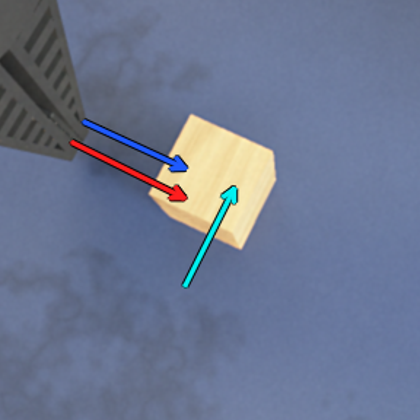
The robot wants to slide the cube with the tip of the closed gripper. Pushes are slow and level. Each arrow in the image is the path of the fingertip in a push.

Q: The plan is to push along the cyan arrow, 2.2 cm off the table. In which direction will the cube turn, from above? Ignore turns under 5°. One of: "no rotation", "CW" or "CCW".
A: CCW
